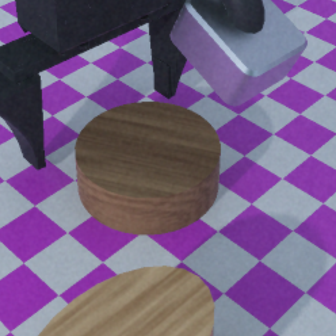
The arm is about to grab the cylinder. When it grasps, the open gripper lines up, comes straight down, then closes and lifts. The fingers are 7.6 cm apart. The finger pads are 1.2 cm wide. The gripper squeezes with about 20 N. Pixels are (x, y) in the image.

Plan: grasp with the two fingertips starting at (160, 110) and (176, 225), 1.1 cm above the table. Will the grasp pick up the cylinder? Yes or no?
Yes
